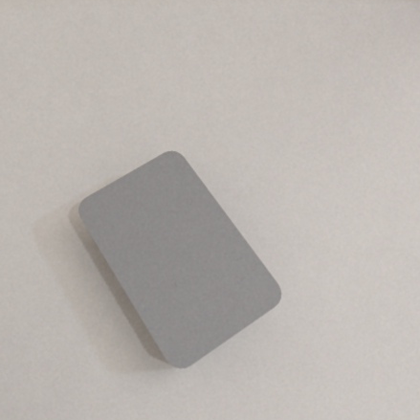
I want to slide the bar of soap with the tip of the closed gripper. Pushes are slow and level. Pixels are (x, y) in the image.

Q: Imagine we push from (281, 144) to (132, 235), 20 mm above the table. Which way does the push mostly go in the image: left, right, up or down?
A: left

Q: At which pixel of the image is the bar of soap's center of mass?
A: (176, 256)

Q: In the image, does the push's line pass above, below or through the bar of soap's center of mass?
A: Above it

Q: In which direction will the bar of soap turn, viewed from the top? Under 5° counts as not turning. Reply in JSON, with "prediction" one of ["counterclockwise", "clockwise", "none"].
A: {"prediction": "counterclockwise"}
